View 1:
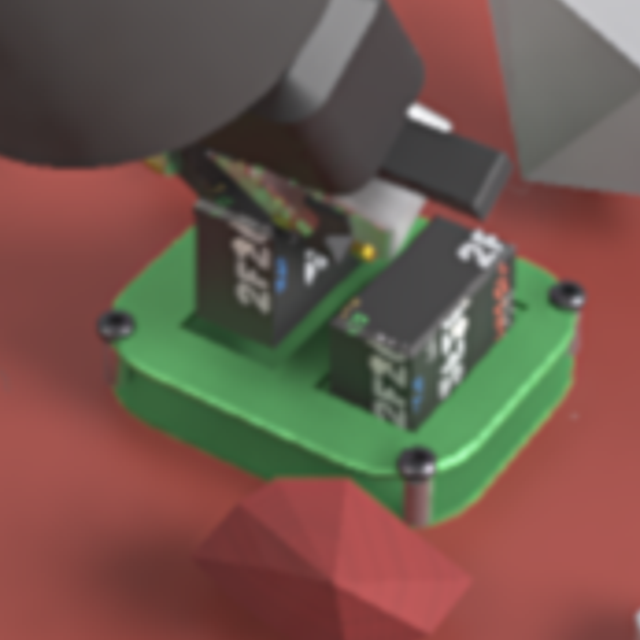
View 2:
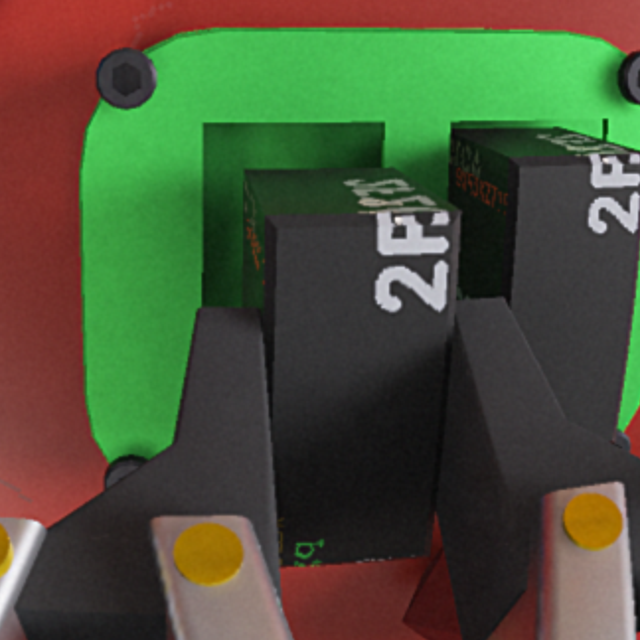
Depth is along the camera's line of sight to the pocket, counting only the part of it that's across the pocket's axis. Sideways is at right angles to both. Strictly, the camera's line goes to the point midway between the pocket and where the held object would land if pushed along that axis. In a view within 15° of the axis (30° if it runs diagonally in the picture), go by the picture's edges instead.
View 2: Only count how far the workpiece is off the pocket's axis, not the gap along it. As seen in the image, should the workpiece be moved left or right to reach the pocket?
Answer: Left

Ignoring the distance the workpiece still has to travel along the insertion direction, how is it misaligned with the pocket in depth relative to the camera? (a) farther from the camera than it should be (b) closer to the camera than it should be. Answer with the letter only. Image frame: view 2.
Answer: a
